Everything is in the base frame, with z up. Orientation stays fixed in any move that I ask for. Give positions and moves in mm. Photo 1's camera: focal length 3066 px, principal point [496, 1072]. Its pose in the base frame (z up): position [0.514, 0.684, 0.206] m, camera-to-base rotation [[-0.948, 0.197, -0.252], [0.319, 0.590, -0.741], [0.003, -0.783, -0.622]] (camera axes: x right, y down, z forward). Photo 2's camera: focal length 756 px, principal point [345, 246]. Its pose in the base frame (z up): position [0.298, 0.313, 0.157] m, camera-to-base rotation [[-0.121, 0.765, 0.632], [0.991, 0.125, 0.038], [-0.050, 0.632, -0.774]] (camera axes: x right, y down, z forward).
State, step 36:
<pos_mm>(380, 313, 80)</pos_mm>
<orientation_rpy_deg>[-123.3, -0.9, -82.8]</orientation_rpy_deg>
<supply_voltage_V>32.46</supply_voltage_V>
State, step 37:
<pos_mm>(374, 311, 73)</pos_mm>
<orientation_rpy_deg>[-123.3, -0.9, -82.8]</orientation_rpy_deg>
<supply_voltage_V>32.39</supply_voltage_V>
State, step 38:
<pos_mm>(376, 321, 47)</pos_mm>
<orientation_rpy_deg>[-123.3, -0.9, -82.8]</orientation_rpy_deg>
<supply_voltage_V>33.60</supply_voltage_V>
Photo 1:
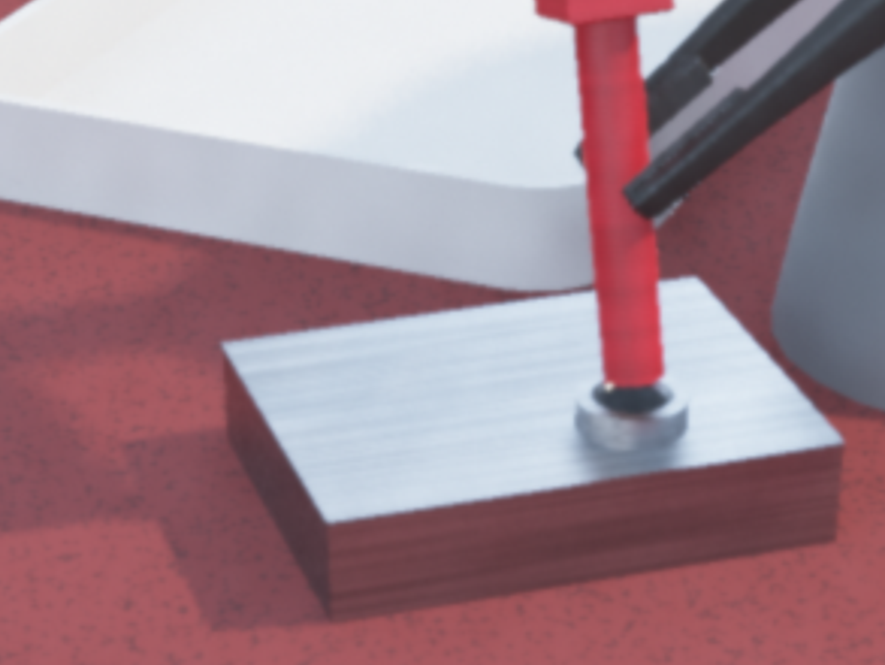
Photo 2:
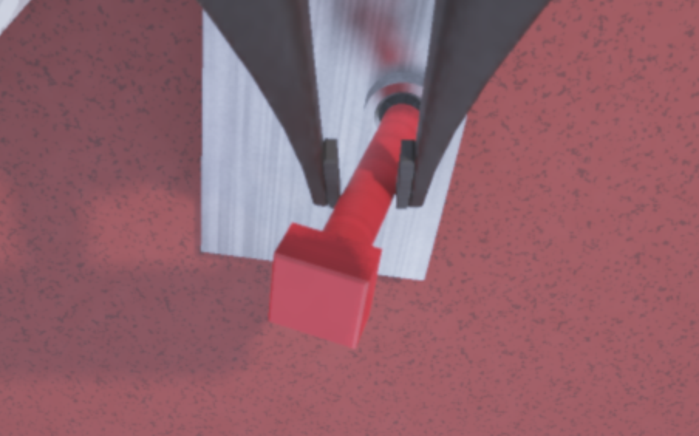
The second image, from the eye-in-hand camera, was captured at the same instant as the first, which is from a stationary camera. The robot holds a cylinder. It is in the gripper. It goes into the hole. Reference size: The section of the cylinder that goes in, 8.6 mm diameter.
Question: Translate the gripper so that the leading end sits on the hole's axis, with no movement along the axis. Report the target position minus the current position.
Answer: (0, 0, 0)
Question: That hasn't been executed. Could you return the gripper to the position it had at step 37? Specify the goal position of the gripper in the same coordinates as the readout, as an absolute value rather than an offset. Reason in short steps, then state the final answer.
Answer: Now at (376, 321, 47)
Move by (-2, -10, 26)
x: 376 - 2 = 374
y: 321 - 10 = 311
z: 47 + 26 = 73
So: (374, 311, 73)
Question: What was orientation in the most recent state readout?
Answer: [-123.3, -0.9, -82.8]
